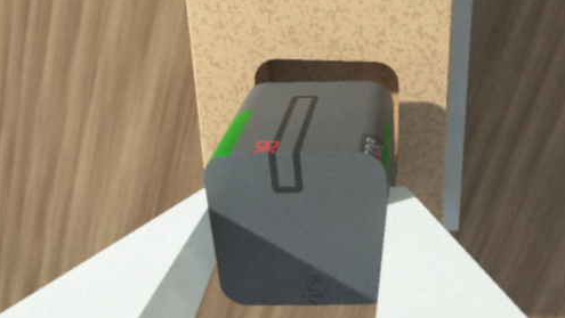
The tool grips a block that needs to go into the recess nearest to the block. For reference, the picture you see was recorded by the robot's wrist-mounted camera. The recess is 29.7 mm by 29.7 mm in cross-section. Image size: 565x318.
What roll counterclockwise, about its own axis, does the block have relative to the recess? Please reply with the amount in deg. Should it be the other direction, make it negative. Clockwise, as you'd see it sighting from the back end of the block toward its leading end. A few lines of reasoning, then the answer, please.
Across its leading end, its midline runs from (251, 150) to (394, 149)
Matched to the recess, that would run from (251, 147) to (394, 151)
So it's rolled about 3° counterclockwise
Answer: 3
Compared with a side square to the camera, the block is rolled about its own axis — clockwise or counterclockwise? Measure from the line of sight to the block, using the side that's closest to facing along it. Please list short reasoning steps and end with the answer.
Across its leading end, its midline runs from (251, 150) to (394, 149)
Square to the camera, that would run from (252, 130) to (392, 168)
So it's rolled about 18° counterclockwise
Answer: counterclockwise
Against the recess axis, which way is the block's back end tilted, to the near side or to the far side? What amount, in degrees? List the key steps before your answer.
If it were straight, the block would be seen about 26° from end-on
It's seen about 26° from end-on
Its back end leans 26 - 26 = 0°
Answer: 0 degrees
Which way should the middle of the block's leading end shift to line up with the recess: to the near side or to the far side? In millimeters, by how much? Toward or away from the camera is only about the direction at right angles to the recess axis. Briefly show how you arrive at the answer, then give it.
Leading end at (323, 149), recess at (327, 127)
Gap along the axis ≈ 8.4 mm
Pushed straight in, it lands at (327, 133)
Its miss has a component of 5.4 px to the far side
Scale that way ≈ 4.3 px/mm
Offset = 5.4 / 4.3 = 1.3 mm
Answer: near side, 1.3 mm
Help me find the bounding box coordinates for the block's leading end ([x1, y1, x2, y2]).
[243, 80, 396, 213]
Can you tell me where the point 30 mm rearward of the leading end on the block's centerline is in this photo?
(302, 225)
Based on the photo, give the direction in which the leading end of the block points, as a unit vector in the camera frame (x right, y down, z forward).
[0.02, -0.44, 0.90]
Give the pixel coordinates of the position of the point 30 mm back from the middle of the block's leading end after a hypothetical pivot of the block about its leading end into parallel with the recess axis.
(302, 225)
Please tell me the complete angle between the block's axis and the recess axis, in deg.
0 degrees
